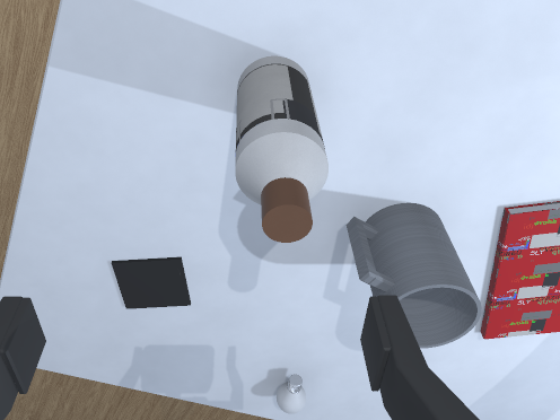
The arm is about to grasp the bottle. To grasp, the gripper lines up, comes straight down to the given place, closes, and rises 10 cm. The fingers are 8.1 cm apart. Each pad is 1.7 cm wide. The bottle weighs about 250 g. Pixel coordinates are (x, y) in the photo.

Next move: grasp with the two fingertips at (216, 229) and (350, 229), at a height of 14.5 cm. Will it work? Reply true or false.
false
